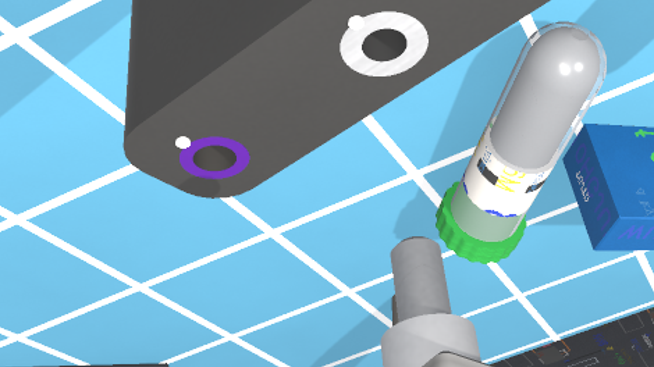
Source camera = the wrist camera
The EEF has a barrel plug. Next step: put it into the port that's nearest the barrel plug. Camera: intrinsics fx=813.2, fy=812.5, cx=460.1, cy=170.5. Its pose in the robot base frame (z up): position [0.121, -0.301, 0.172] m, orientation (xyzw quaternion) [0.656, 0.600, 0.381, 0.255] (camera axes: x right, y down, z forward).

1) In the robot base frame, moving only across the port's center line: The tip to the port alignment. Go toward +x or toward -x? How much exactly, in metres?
0.0008 m +x

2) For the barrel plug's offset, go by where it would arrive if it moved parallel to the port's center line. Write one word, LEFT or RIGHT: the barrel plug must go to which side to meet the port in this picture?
RIGHT

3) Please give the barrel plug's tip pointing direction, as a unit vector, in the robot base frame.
[0.02, 0.04, -1.00]

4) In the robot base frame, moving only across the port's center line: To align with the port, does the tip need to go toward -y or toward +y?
+y

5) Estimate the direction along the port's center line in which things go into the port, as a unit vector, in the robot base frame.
[0.00, 0.00, -1.00]

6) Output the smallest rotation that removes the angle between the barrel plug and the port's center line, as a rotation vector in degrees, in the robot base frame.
[-2, 1, 0]

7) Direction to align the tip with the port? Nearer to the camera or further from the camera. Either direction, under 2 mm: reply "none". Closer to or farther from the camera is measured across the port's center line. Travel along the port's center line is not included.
none

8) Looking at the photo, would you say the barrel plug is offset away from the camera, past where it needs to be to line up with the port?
No

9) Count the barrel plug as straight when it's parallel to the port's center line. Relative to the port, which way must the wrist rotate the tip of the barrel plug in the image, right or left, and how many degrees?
Left, 2 degrees

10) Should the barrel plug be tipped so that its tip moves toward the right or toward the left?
Its tip should move toward the left.

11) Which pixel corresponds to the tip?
[414, 245]

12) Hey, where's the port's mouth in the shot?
[384, 45]

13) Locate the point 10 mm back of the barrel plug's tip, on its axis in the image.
[426, 328]

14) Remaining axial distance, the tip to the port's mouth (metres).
0.0319 m

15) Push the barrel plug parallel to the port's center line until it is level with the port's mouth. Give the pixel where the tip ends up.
[375, 42]

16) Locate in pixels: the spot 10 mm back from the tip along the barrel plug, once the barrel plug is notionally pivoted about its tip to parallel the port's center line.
[430, 328]

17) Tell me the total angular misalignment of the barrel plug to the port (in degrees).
2
